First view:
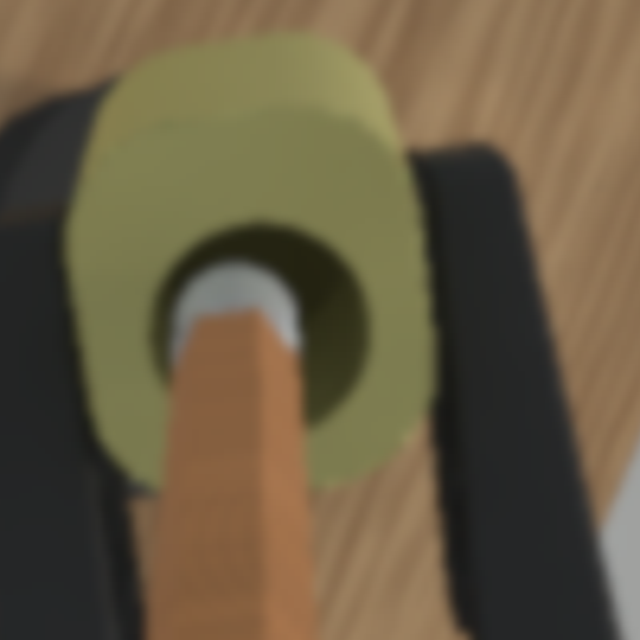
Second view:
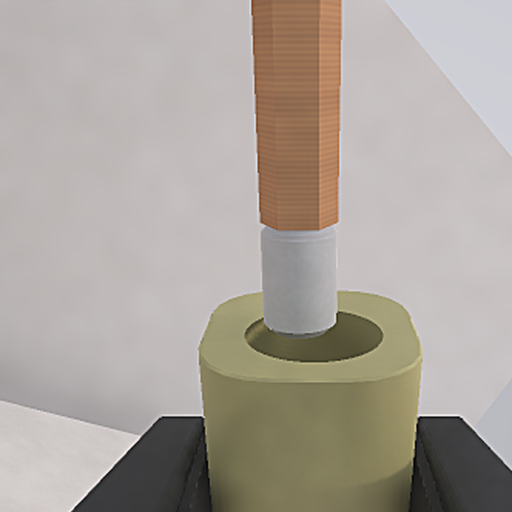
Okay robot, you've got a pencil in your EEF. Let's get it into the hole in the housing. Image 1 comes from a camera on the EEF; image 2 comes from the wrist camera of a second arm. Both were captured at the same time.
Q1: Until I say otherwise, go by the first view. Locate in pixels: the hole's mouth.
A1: [259, 334]
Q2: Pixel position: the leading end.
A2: [235, 321]
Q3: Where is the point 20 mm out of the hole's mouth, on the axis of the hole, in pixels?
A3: [262, 413]
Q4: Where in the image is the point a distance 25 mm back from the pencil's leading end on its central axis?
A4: [234, 420]
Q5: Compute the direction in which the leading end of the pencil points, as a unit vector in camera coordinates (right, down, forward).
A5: [0.06, -0.43, 0.90]
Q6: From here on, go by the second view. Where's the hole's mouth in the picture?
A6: [313, 333]
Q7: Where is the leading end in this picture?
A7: [300, 328]
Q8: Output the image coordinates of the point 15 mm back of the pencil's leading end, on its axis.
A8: [298, 190]
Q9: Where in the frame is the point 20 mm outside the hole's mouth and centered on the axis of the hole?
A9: [314, 140]
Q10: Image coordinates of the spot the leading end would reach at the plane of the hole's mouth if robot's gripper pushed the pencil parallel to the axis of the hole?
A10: [300, 329]
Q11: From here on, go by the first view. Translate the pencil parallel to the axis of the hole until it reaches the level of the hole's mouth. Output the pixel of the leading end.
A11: [235, 320]
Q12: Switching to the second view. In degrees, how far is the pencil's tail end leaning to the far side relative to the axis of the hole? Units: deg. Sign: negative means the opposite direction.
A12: 0
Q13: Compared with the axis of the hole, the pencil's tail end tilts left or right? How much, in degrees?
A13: 0°
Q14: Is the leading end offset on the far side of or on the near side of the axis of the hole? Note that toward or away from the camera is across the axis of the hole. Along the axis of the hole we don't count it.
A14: Far side
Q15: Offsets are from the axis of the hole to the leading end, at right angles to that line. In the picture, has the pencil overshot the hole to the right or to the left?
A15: It has overshot to the left.
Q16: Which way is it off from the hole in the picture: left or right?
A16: Left
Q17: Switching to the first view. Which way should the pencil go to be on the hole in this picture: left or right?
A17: right
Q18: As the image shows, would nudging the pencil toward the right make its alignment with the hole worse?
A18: No
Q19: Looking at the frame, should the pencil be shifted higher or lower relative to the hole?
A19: Lower
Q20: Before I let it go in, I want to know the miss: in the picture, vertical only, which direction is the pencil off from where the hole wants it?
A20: Up
